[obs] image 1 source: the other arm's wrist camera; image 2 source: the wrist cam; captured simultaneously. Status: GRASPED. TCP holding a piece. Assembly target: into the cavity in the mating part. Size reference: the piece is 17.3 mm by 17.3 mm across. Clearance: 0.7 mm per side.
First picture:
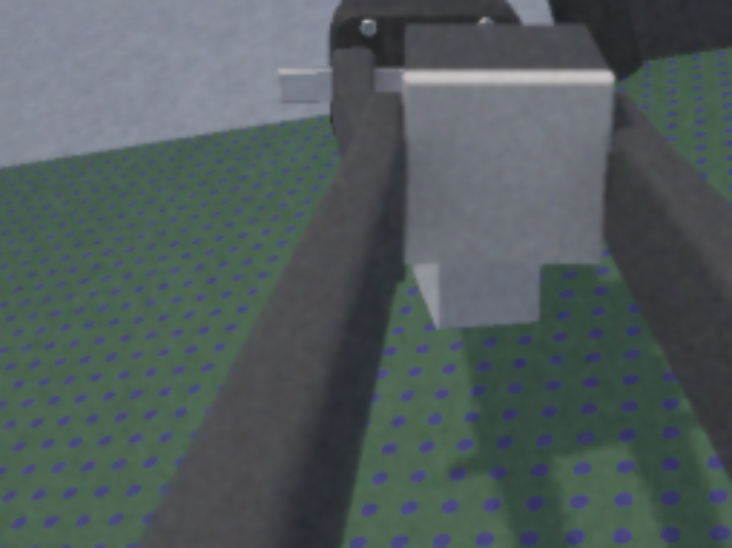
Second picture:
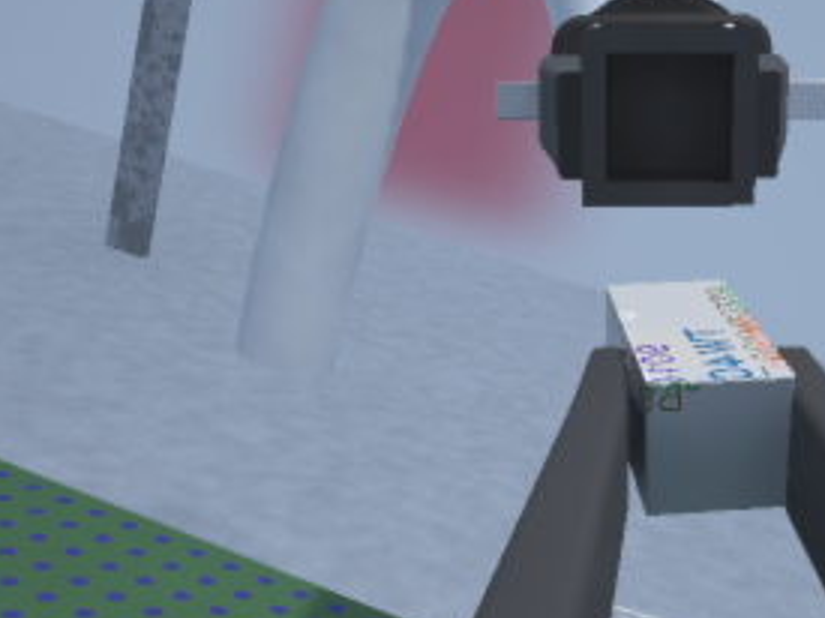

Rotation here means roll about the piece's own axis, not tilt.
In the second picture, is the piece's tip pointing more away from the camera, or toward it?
away
